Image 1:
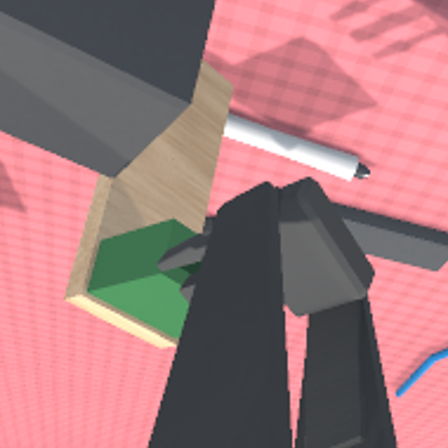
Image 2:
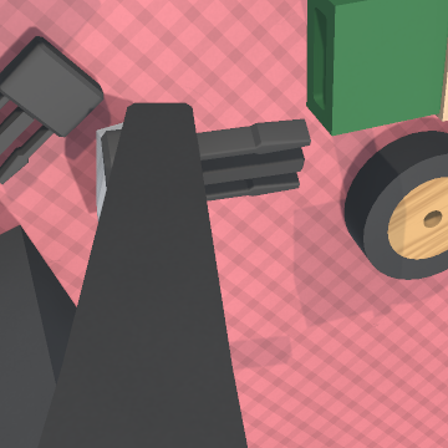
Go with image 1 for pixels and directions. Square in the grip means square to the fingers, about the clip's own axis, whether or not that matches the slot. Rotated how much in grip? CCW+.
-15°

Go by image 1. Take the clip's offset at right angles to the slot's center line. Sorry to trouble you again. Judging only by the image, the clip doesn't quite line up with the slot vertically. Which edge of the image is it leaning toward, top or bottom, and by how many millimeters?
Bottom, 2.1 mm

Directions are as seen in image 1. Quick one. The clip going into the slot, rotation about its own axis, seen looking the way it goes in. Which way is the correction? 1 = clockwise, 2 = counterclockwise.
2

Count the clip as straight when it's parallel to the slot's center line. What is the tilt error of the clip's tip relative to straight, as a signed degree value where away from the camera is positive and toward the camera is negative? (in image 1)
-4°

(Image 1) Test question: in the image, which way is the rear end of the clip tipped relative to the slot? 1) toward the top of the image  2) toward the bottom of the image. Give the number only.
1

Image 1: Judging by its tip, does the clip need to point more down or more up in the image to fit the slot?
up

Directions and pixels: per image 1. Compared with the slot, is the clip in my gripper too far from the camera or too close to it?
It's too close to the camera.

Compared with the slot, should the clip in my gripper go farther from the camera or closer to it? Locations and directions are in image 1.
It should go farther from the camera.
